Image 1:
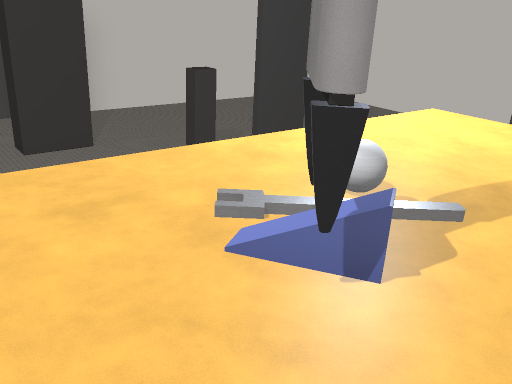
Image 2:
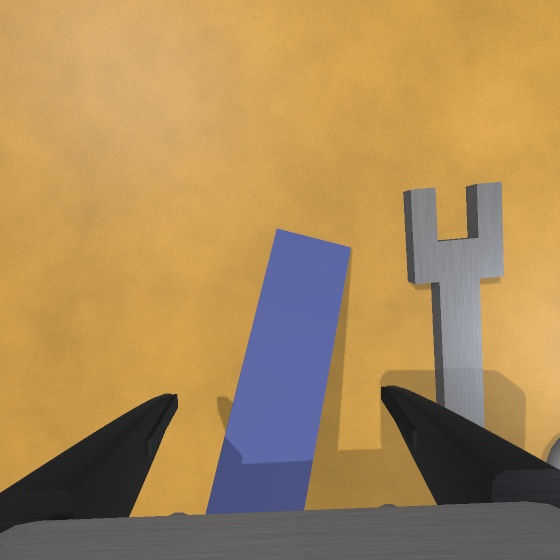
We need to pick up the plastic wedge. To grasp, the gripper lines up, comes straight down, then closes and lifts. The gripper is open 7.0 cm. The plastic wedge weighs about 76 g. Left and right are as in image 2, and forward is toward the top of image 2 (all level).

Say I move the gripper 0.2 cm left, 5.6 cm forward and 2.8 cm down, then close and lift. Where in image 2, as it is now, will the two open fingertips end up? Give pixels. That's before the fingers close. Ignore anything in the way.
(185, 235) and (362, 229)

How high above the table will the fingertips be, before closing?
0.8 cm

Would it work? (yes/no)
no
